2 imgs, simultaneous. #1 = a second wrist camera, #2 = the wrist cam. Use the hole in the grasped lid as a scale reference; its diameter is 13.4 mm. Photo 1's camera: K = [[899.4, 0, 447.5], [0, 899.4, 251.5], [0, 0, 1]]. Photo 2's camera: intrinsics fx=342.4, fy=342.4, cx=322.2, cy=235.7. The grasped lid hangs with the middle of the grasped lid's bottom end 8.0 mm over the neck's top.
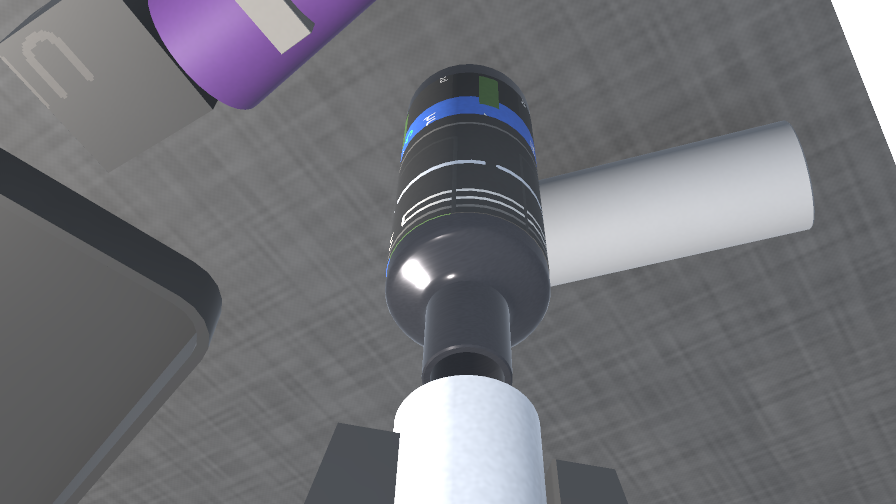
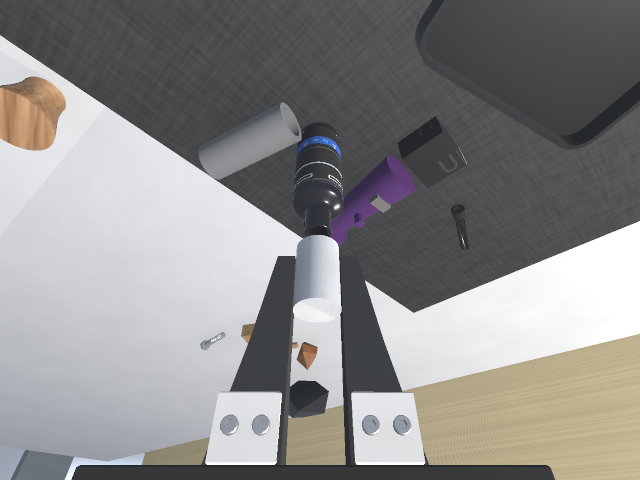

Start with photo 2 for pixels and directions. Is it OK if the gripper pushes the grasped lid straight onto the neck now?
Yes. It's lined up and straight, so guide it straight on.
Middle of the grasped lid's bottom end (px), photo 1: [466, 427]
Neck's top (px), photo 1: [467, 380]
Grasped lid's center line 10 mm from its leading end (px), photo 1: [466, 494]
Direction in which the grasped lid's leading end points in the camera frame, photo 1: [0.02, -0.57, 0.82]
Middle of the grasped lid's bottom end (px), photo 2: [317, 248]
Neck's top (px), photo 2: [317, 234]
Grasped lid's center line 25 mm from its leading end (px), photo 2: [317, 301]
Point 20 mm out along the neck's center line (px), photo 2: [317, 272]
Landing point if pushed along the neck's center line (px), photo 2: [317, 234]
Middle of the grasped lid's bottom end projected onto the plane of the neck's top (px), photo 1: [467, 380]
